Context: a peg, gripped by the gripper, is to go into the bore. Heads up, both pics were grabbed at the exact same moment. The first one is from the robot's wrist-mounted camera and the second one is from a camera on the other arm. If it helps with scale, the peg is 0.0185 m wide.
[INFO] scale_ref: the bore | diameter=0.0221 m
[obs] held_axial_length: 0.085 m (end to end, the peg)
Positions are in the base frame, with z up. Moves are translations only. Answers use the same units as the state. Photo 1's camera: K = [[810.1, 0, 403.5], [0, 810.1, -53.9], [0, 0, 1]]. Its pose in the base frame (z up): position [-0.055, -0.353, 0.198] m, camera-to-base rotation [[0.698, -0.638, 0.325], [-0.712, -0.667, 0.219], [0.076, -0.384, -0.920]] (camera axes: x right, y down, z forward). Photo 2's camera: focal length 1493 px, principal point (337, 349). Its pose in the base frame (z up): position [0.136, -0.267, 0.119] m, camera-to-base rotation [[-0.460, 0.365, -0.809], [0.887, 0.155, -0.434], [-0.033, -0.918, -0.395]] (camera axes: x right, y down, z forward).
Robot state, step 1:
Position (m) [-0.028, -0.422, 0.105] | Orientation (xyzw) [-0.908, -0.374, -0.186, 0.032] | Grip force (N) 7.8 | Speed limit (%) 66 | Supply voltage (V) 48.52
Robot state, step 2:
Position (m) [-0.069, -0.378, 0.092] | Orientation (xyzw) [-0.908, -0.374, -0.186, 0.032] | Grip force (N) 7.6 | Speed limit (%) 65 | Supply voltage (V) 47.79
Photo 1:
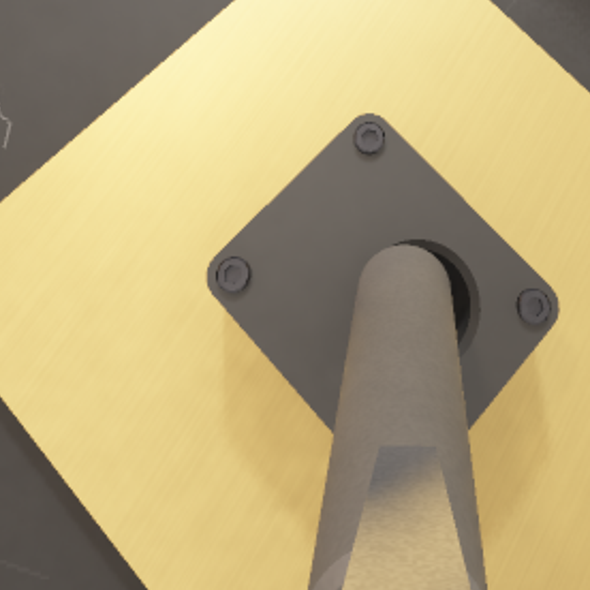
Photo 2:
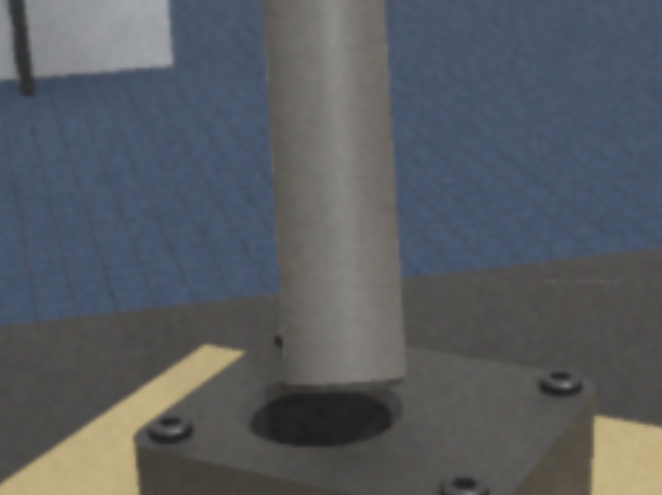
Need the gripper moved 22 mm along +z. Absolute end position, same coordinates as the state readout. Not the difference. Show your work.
Now at [-0.069, -0.378, 0.092]
Move by [0.000, 0.000, 0.022]
x: -0.069 + 0.000 = -0.069
y: -0.378 + 0.000 = -0.378
z: 0.092 + 0.022 = 0.114
Answer: [-0.069, -0.378, 0.114]
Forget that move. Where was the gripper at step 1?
[-0.028, -0.422, 0.105]
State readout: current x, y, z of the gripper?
[-0.069, -0.378, 0.092]
